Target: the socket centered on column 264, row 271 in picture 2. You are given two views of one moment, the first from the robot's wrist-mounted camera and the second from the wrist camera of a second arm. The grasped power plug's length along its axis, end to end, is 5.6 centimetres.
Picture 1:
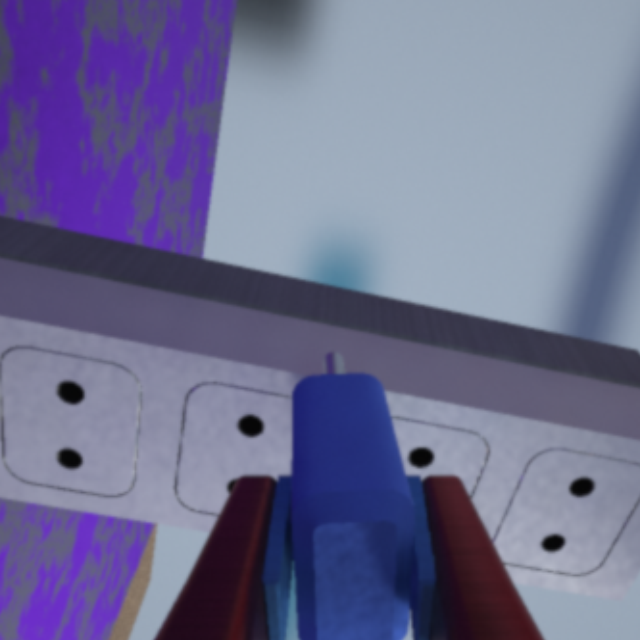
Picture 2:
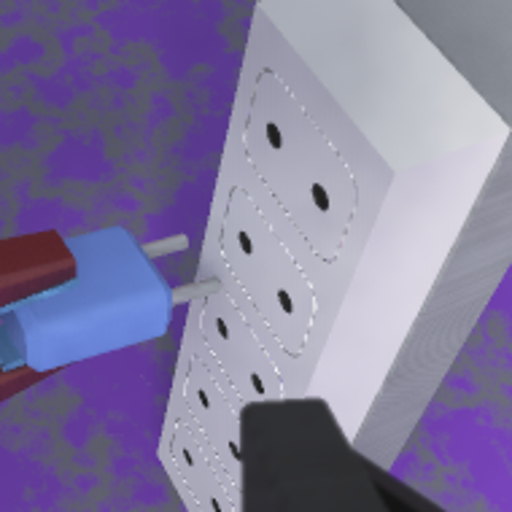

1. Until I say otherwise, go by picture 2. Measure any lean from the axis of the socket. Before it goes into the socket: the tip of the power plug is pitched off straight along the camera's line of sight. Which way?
Away from the lens

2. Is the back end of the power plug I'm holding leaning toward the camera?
Yes.

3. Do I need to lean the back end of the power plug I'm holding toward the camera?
No.

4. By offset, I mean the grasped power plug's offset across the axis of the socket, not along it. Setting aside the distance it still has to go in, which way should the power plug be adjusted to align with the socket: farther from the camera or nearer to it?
Nearer

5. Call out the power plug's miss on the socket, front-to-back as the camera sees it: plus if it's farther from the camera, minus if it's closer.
+31.7 mm

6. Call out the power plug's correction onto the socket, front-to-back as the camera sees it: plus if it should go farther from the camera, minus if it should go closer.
-31.7 mm

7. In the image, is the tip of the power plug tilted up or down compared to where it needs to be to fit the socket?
down

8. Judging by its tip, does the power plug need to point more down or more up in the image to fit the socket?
up

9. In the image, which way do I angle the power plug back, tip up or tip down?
Tip up

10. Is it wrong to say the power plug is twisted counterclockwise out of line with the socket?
No

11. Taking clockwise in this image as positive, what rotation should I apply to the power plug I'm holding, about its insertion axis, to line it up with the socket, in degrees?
+13°

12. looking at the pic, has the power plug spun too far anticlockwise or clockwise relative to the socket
anticlockwise

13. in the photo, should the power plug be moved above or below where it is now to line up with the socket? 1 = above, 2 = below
2
